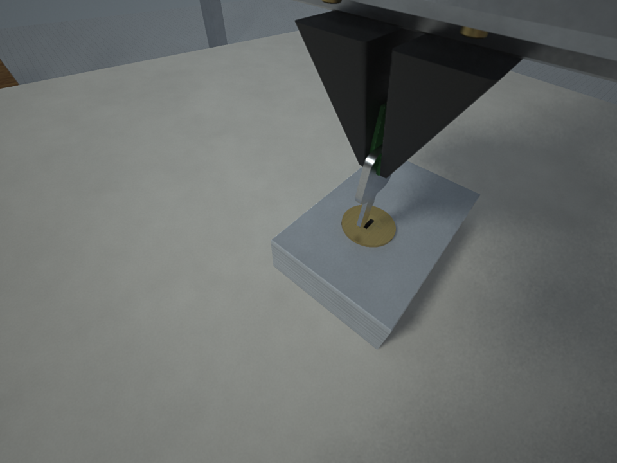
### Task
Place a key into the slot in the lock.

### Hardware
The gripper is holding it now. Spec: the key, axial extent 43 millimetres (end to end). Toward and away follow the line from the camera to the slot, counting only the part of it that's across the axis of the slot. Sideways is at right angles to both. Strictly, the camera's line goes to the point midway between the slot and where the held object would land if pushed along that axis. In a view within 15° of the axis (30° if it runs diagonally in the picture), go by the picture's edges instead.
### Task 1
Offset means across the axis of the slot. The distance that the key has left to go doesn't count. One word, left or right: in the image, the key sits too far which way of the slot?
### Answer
left

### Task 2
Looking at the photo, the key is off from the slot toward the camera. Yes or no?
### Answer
Yes

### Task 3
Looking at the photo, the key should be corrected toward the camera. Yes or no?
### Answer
No
